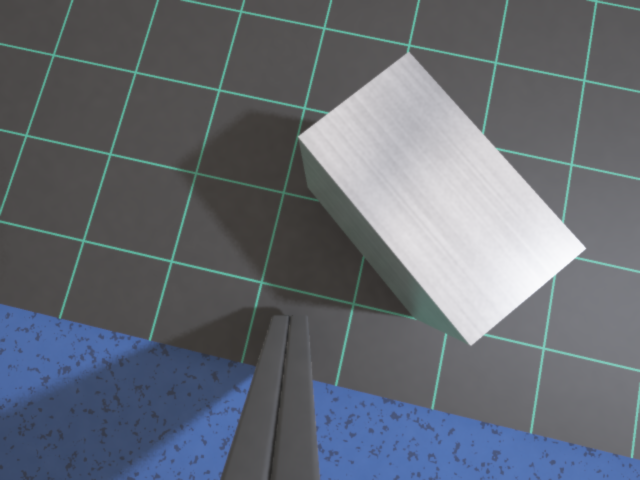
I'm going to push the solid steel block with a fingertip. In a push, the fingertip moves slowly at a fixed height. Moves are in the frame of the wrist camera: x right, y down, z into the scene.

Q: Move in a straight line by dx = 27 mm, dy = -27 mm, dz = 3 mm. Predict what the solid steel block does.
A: It slides along with almost no turn.
